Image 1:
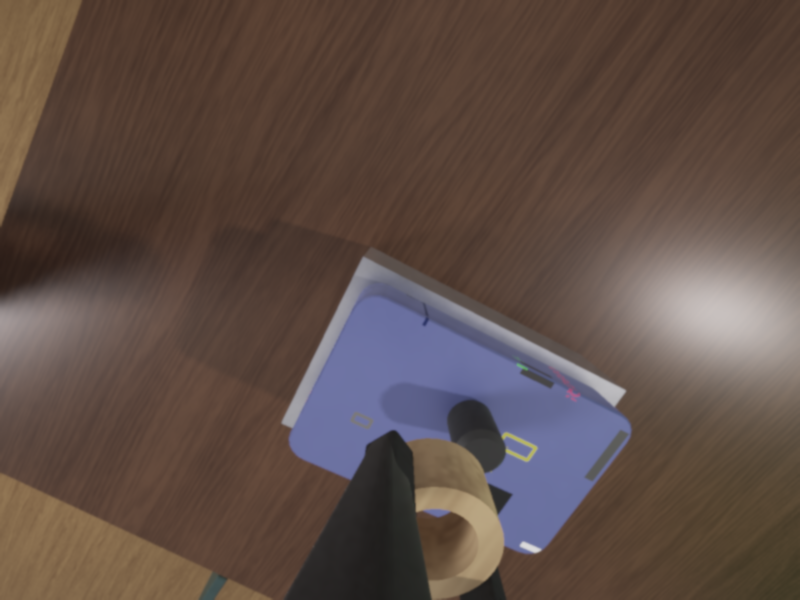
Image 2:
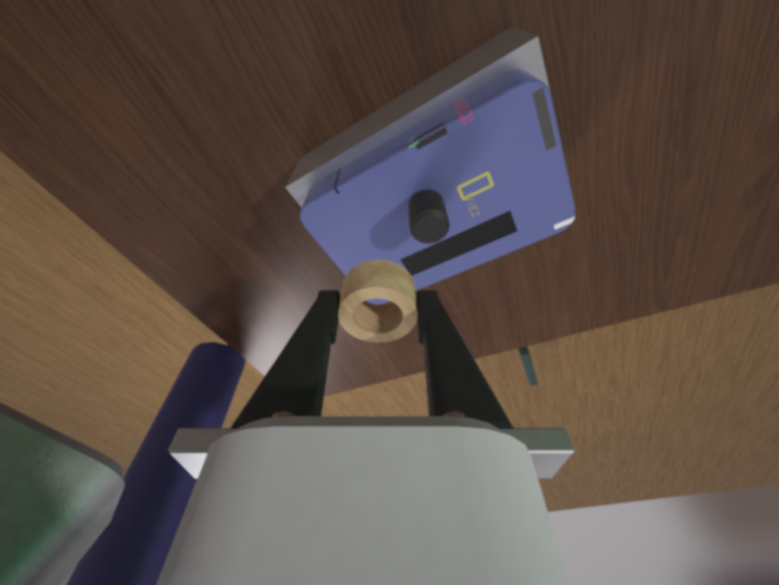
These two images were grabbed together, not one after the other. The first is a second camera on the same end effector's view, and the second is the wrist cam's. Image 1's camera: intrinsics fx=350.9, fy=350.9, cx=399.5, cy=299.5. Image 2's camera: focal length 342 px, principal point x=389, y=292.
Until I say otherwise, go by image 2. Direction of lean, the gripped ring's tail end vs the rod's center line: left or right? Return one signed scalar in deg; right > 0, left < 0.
0
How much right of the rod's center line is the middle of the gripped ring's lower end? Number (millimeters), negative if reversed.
-22.2
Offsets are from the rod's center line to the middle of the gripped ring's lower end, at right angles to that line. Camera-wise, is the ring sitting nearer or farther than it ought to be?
farther
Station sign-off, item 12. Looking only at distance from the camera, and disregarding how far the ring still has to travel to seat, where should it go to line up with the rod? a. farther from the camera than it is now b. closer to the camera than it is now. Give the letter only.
b
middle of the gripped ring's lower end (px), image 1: x=427, y=488
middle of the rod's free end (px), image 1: x=481, y=456
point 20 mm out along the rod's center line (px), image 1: x=498, y=506
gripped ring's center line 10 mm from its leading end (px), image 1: x=431, y=523
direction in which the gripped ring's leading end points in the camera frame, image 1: [0.00, -0.25, 0.97]
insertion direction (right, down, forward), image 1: [0.00, -0.25, 0.97]
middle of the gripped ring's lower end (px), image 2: x=378, y=288
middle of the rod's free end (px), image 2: x=430, y=229
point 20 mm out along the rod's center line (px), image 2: x=434, y=257
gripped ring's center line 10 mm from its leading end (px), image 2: x=378, y=306
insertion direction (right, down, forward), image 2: [0.00, -0.67, 0.74]
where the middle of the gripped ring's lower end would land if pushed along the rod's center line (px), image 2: x=380, y=248
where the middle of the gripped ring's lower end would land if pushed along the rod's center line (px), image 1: x=421, y=421
